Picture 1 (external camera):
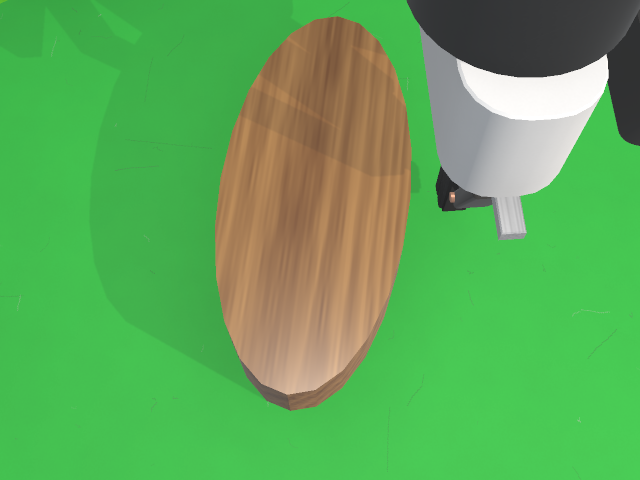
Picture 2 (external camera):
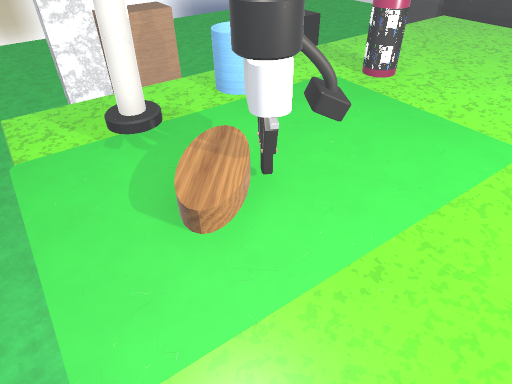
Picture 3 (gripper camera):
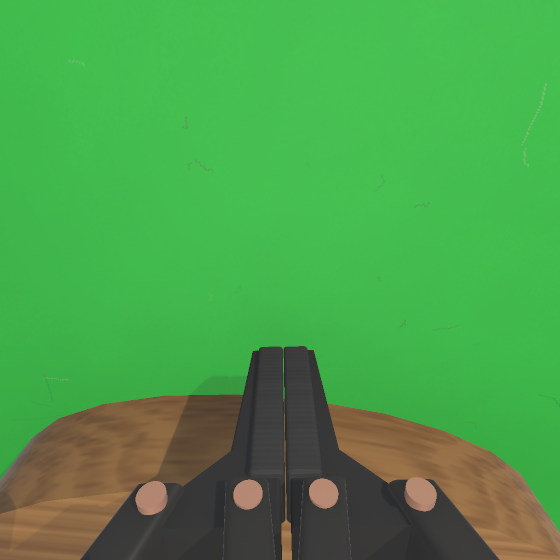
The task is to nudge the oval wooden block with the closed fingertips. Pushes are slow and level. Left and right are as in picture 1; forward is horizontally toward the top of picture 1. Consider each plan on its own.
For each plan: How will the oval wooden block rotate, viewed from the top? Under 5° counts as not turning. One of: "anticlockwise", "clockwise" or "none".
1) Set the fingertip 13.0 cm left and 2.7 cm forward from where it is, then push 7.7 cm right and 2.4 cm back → clockwise
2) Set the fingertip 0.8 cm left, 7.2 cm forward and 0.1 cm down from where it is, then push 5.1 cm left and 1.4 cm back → anticlockwise
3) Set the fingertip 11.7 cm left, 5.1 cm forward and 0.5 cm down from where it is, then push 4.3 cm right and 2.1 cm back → clockwise
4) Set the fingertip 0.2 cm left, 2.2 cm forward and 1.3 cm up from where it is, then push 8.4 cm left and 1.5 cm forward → anticlockwise
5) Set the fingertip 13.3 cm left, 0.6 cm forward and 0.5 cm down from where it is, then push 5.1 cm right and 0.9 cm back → none
